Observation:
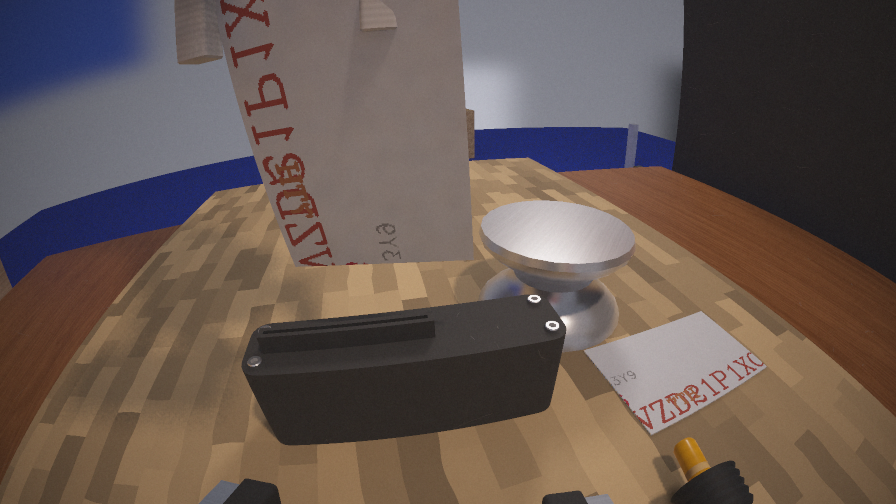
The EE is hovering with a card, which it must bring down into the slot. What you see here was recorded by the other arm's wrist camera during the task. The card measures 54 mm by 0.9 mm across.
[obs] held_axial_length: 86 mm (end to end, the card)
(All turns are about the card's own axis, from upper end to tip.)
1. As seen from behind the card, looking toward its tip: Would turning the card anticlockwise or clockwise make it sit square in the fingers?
Anticlockwise
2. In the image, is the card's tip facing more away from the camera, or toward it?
Away
